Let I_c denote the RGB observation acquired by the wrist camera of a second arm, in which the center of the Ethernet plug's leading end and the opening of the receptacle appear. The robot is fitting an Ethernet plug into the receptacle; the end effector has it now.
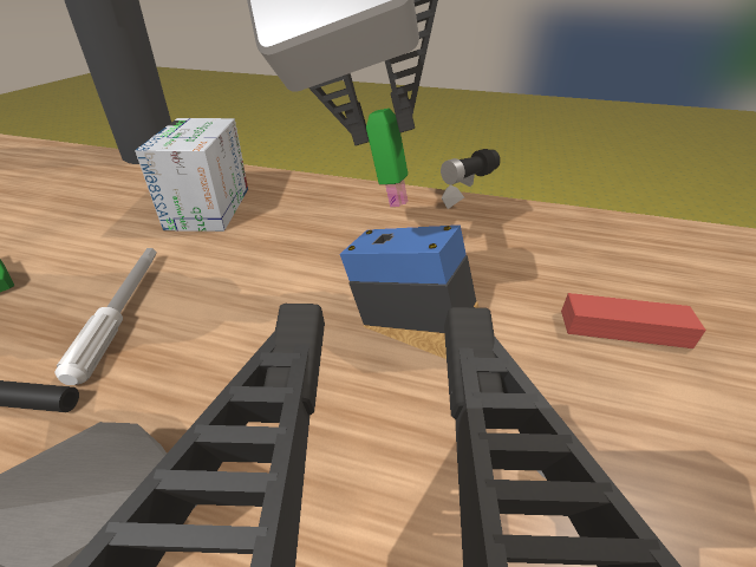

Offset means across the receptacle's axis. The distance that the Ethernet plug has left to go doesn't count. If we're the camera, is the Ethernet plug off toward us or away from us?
away from us
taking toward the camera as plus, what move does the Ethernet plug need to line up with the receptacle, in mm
+23.6 mm
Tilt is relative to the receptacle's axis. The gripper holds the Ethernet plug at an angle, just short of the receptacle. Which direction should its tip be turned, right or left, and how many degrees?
Right, 3 degrees
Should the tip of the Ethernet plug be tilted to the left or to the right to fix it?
The tip should be tilted to the right.
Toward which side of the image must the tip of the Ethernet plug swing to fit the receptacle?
Right
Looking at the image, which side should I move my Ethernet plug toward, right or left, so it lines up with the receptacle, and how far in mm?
Left, 14.9 mm
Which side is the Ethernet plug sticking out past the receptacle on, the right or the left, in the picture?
right
